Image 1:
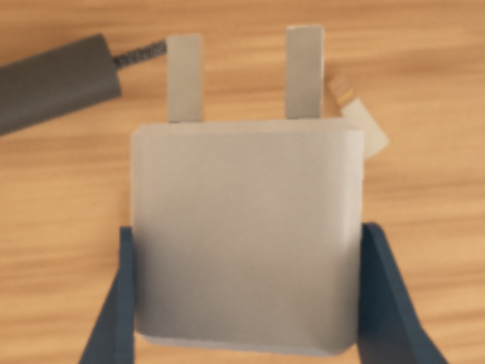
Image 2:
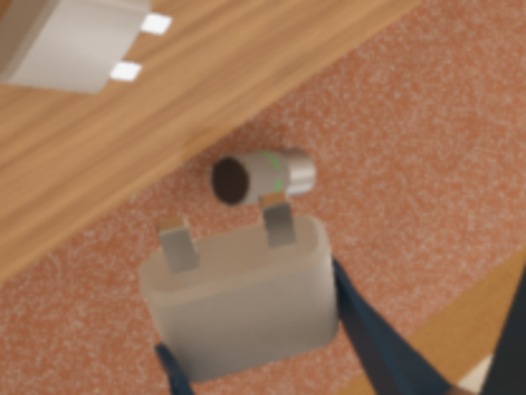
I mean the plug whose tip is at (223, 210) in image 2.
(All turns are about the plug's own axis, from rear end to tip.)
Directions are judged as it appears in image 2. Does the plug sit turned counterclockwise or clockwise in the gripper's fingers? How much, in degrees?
clockwise, 18 degrees
